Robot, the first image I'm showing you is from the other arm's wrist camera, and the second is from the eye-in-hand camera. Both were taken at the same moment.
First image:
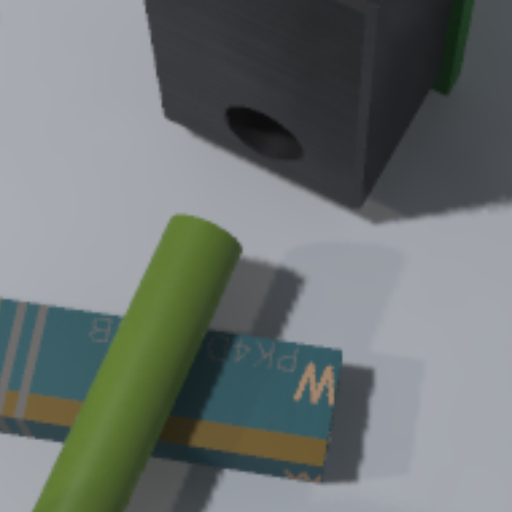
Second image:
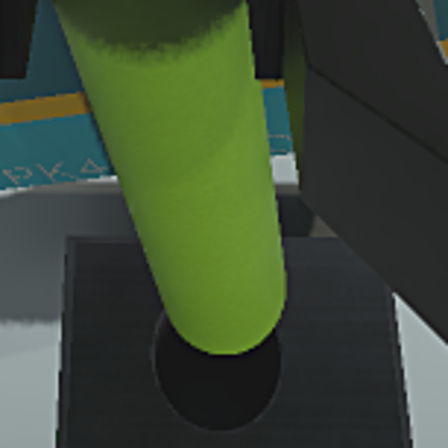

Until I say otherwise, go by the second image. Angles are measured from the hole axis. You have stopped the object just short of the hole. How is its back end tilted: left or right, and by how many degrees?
Left, 7°

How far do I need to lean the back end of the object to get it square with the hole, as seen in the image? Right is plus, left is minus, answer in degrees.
7°

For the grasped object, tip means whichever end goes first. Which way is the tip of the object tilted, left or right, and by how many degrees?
Right, 7 degrees

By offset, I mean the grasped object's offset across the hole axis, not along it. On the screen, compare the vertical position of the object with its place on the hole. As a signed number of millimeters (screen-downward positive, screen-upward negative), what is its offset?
-2 mm

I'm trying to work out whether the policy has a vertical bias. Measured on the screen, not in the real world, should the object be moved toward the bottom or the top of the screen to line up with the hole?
Bottom
